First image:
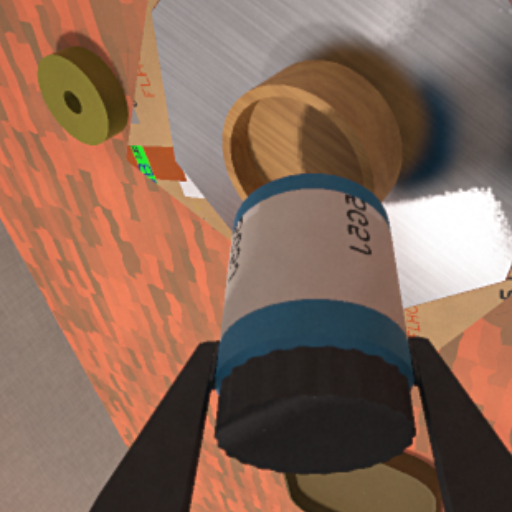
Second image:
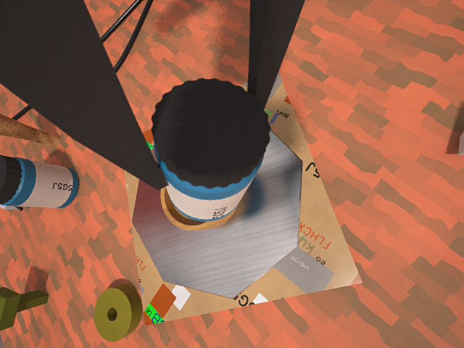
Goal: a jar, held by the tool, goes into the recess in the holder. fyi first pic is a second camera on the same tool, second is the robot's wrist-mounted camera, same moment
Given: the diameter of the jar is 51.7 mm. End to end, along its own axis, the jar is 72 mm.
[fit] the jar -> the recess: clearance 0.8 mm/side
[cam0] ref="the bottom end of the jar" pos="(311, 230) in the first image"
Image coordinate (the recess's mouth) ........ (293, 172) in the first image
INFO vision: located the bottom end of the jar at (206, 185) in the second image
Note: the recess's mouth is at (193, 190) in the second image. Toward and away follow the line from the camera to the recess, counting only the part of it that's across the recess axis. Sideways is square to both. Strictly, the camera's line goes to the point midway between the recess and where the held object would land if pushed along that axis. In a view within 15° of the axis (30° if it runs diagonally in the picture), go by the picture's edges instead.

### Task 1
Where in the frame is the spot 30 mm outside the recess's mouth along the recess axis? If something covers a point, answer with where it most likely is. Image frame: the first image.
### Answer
(244, 217)
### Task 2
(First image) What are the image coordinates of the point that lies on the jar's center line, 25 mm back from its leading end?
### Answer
(312, 289)
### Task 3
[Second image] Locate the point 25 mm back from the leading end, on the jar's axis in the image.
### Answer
(207, 170)
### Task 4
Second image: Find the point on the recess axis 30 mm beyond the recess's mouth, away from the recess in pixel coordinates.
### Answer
(170, 185)
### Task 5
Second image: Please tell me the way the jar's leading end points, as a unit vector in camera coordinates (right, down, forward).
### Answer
[-0.14, 0.40, 0.90]
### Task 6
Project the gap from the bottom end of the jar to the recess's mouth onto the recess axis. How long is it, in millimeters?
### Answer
13.4 mm
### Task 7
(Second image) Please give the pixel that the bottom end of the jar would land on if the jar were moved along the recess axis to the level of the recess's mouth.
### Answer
(214, 187)
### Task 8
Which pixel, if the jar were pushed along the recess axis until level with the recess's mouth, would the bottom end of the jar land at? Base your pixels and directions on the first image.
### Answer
(330, 210)
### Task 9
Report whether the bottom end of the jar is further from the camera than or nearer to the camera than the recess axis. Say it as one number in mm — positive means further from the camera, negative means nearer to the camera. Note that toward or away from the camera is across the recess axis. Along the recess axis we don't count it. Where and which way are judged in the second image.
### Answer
-16.9
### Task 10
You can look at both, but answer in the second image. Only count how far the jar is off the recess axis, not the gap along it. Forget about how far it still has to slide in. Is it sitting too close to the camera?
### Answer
Yes
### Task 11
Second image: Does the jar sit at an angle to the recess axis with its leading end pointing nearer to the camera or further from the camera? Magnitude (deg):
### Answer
24° further
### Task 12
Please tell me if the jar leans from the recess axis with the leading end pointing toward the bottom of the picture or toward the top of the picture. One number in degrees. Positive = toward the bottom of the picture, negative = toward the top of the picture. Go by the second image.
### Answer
+20
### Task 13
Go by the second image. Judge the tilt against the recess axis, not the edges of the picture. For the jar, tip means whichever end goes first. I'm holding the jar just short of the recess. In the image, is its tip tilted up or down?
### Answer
Down
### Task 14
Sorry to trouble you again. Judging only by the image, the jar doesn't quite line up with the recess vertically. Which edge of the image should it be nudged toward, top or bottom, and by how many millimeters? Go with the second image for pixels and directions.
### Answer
Bottom, 6.3 mm
